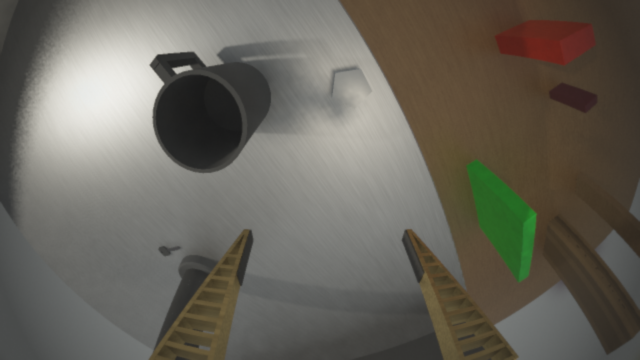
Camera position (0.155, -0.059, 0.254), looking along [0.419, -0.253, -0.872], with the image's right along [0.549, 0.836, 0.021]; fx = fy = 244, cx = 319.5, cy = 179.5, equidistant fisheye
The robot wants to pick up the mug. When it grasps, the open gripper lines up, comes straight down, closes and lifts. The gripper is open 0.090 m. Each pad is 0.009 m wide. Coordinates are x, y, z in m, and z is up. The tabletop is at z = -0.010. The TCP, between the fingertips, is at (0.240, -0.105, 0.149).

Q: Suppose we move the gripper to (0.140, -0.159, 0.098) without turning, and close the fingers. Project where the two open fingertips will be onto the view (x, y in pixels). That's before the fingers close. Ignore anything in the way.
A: (141, 130) and (245, 123)

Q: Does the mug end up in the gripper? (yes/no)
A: no
